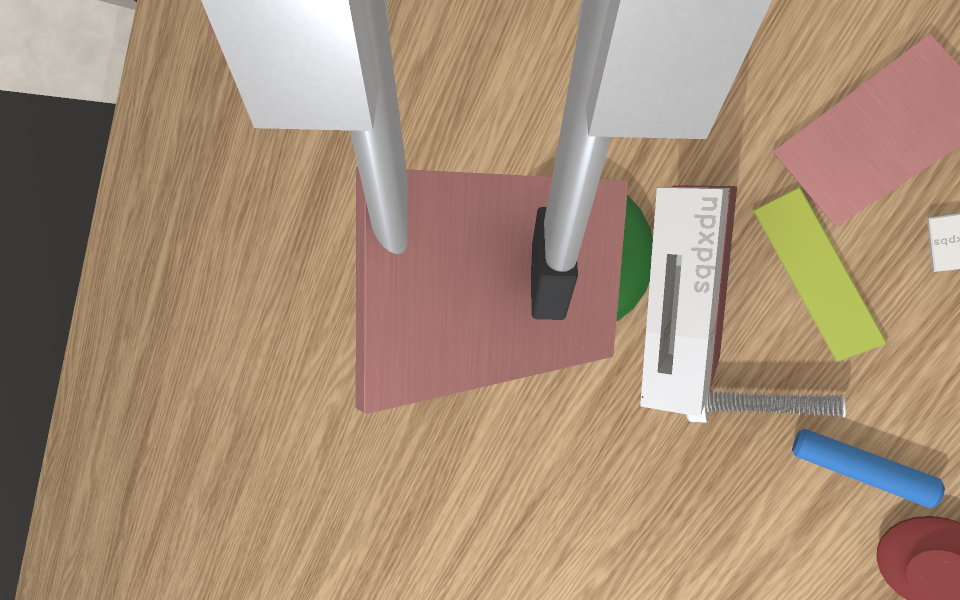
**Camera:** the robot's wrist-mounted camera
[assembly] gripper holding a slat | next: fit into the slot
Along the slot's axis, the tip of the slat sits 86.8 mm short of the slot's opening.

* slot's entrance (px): [669, 315]
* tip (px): [615, 270]
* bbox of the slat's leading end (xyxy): [602, 180, 628, 356]
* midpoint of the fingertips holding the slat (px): [477, 284]
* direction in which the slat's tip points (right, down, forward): [0.78, -0.09, 0.62]
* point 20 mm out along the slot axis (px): [661, 325]
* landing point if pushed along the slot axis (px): [665, 242]

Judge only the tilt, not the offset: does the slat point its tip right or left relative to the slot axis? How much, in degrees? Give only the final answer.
26° right

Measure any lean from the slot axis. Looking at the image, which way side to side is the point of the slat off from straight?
Right

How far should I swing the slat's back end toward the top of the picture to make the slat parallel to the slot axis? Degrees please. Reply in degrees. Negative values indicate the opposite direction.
-2

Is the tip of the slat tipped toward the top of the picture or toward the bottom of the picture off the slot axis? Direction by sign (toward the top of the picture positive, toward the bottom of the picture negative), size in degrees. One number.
-2

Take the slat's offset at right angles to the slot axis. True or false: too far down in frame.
False

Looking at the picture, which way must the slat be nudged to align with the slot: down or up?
Down
